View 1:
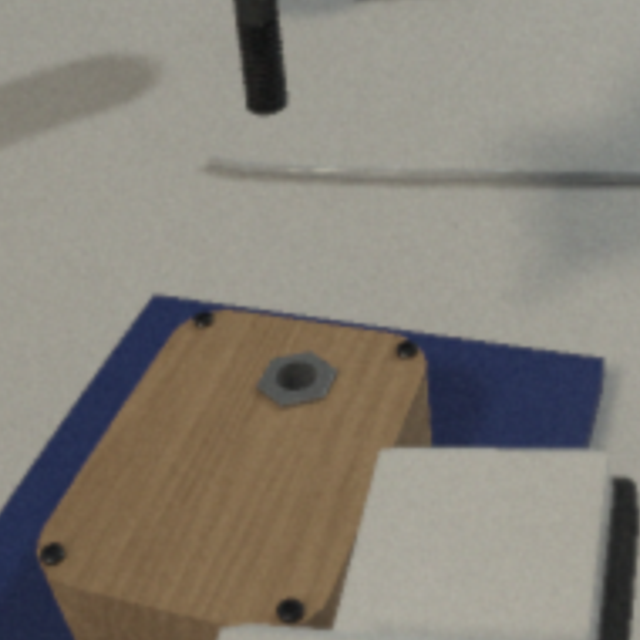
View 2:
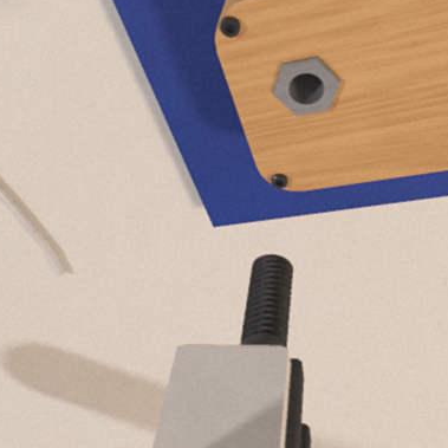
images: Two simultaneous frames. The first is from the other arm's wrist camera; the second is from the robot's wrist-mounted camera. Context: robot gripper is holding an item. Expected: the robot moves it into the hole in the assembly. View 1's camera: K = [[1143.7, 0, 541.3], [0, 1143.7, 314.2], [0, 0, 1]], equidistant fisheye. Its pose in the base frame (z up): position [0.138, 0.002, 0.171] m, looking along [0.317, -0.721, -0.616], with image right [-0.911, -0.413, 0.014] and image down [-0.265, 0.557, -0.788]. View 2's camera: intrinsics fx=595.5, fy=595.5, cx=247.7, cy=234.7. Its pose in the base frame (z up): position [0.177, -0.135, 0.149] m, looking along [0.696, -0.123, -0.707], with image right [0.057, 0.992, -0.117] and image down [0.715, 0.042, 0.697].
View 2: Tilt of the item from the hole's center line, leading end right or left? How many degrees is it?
0°

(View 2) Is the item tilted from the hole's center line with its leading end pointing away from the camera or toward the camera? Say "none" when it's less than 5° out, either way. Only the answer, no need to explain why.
none

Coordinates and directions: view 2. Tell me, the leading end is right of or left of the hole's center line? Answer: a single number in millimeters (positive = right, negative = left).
-3

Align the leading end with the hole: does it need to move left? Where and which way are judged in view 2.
No
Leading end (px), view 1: [267, 106]
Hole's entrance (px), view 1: [296, 376]
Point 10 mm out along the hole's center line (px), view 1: [290, 339]
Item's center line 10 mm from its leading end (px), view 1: [261, 57]
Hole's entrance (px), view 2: [306, 89]
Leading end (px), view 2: [272, 267]
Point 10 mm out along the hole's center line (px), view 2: [304, 110]
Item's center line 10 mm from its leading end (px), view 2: [267, 310]
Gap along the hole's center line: 62 mm
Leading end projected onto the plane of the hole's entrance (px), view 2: [293, 90]
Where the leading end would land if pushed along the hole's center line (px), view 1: [303, 366]
